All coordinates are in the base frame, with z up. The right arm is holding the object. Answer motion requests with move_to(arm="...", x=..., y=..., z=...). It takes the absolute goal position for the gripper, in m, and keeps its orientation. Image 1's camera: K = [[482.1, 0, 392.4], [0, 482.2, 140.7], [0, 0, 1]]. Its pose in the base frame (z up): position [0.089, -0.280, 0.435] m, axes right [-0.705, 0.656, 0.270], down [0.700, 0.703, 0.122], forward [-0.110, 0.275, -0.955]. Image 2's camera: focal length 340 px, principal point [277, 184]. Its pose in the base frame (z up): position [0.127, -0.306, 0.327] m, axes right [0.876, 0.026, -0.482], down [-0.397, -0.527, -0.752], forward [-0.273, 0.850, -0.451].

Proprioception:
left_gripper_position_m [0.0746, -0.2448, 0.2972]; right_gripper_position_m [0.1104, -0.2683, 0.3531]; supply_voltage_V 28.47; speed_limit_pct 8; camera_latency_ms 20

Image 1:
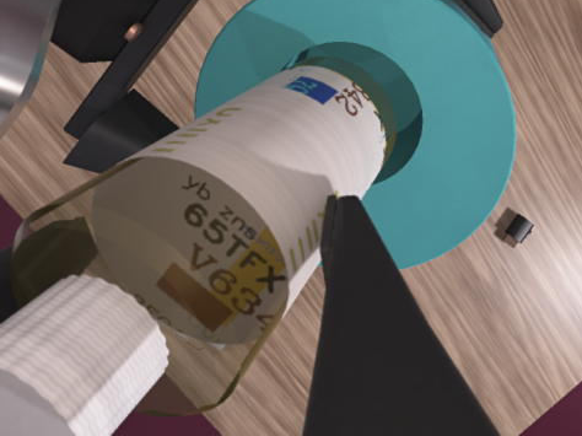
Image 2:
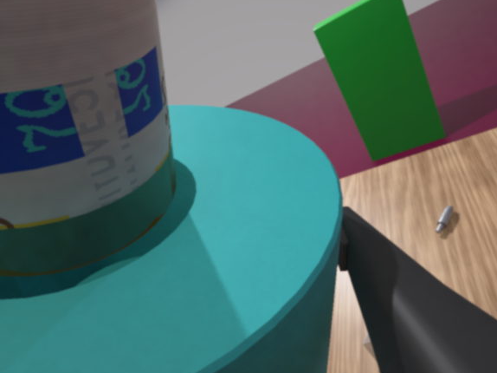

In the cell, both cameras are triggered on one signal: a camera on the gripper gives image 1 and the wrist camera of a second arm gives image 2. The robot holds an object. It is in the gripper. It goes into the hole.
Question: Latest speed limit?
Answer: 8%
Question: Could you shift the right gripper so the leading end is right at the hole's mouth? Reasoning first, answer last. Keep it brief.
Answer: Now at [0.1104, -0.2683, 0.3531]
Move by [-0.0019, 0.0021, -0.0019]
x: 0.1104 - 0.0019 = 0.1085
y: -0.2683 + 0.0021 = -0.2662
z: 0.3531 - 0.0019 = 0.3512
So: move_to(arm="right", x=0.1085, y=-0.2662, z=0.3512)
